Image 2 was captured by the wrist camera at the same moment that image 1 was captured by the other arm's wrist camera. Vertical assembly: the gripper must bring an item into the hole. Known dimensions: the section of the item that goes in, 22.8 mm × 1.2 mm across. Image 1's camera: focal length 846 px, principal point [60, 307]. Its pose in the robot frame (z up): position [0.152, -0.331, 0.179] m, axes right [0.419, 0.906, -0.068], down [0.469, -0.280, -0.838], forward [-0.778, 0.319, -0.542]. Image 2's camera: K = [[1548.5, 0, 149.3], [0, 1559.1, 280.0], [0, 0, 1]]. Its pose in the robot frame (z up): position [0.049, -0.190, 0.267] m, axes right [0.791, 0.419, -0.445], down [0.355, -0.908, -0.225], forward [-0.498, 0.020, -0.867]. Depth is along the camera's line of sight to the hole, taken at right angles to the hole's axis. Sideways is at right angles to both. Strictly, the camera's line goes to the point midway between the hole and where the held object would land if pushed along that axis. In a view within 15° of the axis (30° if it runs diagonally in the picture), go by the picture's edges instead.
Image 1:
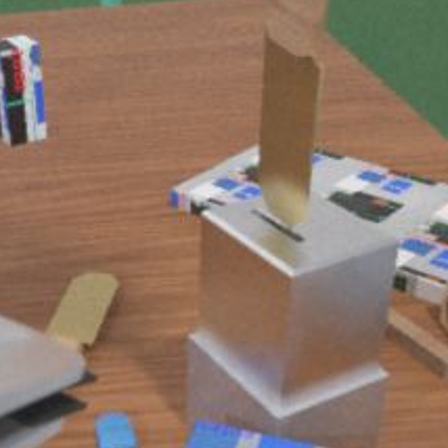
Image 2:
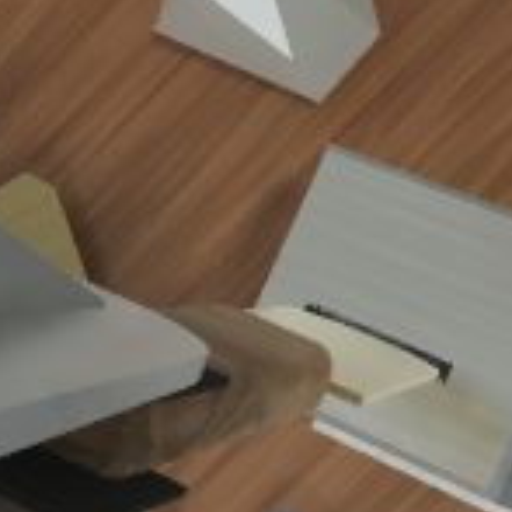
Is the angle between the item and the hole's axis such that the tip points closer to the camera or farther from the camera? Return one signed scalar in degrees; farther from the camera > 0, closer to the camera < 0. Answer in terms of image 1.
15
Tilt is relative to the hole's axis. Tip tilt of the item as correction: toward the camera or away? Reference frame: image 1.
As correction, the tip should be tilted 15° toward the camera.
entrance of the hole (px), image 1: [276, 224]
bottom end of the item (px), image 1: [279, 219]
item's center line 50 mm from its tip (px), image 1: [291, 77]
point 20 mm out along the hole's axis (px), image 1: [281, 164]
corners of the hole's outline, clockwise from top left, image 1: [249, 210], [257, 208], [306, 239], [298, 241]
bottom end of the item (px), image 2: [373, 339]
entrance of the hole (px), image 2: [373, 340]
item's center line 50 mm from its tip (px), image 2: [287, 355]
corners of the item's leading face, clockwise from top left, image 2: [340, 323], [408, 352], [407, 356], [339, 327]
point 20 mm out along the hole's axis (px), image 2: [326, 312]
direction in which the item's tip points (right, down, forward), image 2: [0.33, 0.00, 0.94]
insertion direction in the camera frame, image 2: [0.45, 0.22, 0.87]
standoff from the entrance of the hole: 2.1 mm
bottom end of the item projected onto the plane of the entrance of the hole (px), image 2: [378, 342]
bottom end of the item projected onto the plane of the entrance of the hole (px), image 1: [278, 225]
